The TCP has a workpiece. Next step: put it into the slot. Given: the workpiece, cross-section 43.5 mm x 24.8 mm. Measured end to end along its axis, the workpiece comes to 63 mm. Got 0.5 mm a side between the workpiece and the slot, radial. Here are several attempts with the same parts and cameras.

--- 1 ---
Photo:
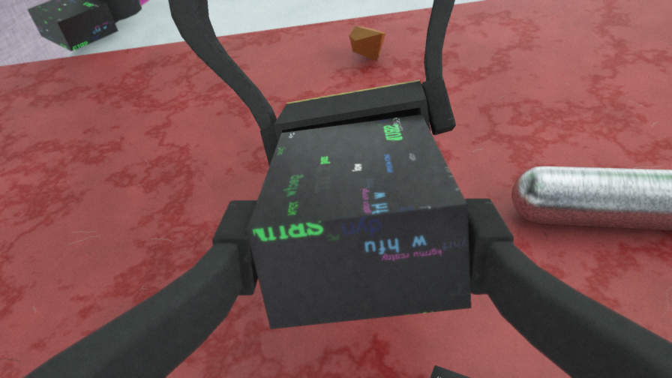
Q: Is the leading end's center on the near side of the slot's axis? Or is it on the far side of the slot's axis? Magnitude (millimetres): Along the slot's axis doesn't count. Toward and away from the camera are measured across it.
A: near side, 0.2 mm
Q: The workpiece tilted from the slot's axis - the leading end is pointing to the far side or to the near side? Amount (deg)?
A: far side, 1 degree
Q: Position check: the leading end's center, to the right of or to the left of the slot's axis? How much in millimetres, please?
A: left, 0.1 mm
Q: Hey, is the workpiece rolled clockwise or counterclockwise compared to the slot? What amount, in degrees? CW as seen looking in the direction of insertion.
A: clockwise, 3 degrees
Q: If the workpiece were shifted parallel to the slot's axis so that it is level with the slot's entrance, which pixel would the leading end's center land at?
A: (356,156)
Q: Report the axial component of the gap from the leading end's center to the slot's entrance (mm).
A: 4.6 mm

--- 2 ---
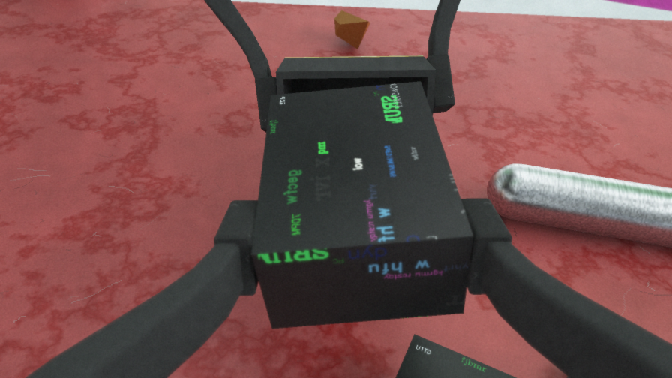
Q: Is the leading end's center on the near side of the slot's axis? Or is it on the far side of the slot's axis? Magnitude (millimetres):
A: near side, 0.3 mm
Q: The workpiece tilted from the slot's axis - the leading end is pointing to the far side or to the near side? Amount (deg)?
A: near side, 17 degrees
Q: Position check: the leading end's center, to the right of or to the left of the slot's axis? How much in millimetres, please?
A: left, 2.3 mm
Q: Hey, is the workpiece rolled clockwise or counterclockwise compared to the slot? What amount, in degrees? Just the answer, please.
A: counterclockwise, 4 degrees
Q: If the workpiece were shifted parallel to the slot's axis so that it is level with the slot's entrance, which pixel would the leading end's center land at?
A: (348,118)
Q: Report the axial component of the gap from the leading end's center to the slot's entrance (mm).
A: 6.9 mm

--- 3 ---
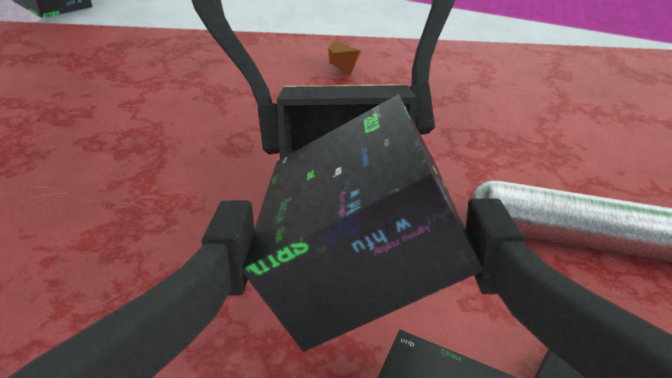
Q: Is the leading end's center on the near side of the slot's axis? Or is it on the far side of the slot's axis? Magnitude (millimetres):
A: far side, 0.8 mm
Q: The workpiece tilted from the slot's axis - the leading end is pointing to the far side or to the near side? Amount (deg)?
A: near side, 3 degrees
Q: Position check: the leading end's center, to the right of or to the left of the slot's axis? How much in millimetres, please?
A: right, 2.2 mm
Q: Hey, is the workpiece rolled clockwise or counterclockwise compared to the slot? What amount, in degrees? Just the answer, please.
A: counterclockwise, 29 degrees
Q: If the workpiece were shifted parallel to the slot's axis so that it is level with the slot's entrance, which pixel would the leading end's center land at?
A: (353,141)
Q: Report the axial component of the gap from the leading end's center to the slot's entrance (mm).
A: 22.9 mm

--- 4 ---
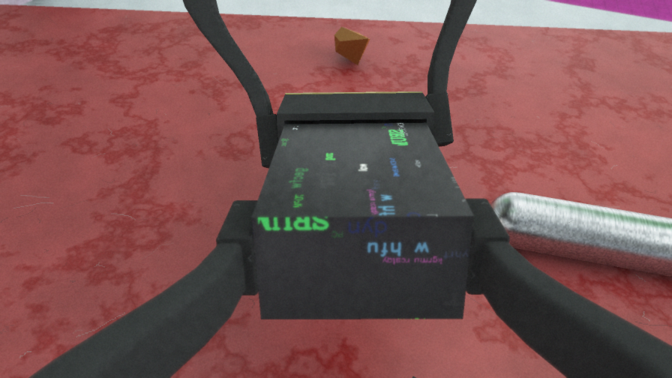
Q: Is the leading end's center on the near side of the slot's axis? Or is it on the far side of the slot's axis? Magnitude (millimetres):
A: 0.0 mm
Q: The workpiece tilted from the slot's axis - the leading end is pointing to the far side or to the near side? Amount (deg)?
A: 0 degrees
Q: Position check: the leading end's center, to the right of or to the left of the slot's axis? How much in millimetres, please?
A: 0.0 mm
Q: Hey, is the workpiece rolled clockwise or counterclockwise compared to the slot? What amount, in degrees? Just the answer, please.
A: 0 degrees
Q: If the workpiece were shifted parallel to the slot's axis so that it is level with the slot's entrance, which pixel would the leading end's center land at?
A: (355,158)
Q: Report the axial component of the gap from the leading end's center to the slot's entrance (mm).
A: 2.4 mm

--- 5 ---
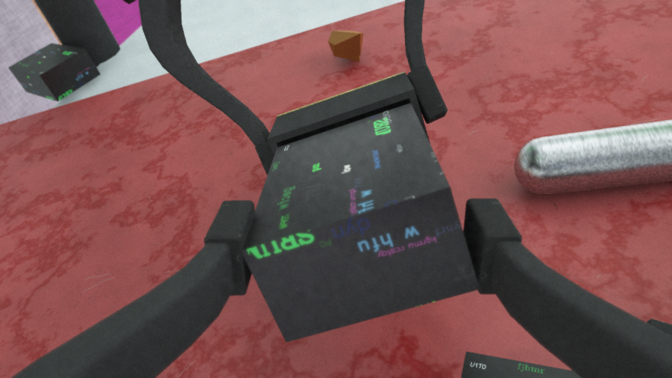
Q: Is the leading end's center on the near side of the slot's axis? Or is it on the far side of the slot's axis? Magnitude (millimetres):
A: near side, 0.2 mm
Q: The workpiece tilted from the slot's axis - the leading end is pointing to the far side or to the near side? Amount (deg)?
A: 0 degrees
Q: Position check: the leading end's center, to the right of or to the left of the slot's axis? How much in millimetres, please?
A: right, 0.2 mm
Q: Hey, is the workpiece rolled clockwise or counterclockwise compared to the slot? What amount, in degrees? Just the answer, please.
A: 0 degrees
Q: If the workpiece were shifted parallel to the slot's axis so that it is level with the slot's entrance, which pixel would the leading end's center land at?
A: (355,156)
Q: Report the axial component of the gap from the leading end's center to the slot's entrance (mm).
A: 4.1 mm

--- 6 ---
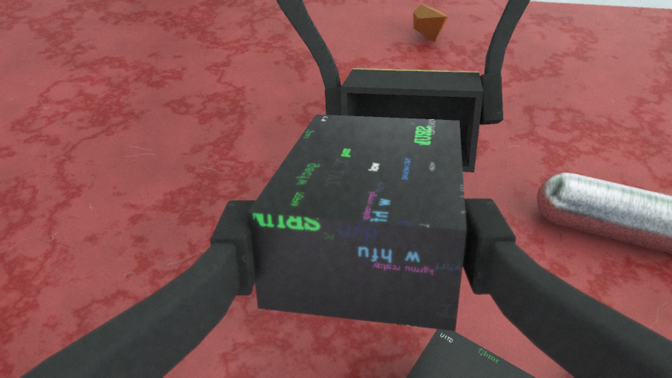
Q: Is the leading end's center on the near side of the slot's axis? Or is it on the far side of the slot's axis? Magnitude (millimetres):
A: near side, 0.3 mm
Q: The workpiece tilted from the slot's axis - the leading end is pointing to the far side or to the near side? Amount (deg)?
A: 0 degrees
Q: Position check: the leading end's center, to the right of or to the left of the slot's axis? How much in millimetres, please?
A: left, 5.7 mm
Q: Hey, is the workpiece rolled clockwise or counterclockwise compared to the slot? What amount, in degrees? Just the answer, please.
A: 0 degrees
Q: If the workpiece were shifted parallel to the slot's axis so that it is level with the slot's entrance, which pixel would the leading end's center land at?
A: (392,126)
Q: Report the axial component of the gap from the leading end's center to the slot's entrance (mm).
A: 26.8 mm

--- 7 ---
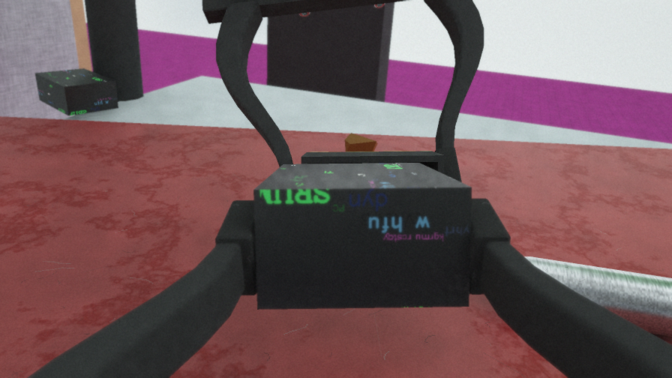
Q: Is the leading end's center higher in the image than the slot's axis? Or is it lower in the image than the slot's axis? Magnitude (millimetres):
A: higher, 1.0 mm
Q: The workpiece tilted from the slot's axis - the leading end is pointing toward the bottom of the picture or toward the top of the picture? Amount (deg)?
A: 0 degrees
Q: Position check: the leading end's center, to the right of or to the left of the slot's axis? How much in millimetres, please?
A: left, 7.5 mm
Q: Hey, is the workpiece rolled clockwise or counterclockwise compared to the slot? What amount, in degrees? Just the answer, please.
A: 0 degrees
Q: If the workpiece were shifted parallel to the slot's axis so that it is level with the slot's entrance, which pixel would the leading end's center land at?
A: (351,196)
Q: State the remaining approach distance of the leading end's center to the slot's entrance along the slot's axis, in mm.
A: Can't tell exactly from nearly end-on: probably 6 to 24 mm. A side view would settle it.

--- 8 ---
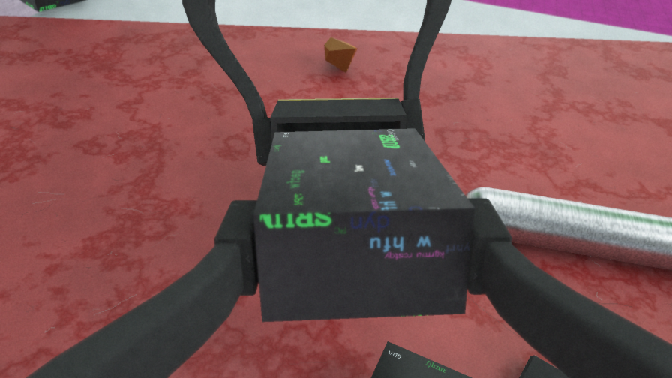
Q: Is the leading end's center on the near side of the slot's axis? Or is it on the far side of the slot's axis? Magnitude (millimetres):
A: near side, 5.3 mm
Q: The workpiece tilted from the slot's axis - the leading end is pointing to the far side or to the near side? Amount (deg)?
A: far side, 2 degrees
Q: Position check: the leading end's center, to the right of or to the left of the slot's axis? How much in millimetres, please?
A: right, 2.2 mm
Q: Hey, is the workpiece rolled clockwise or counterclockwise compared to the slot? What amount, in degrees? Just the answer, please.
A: 0 degrees
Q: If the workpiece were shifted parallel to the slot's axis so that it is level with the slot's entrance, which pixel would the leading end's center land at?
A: (344,142)
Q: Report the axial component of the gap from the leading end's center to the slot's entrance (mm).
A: 26.2 mm
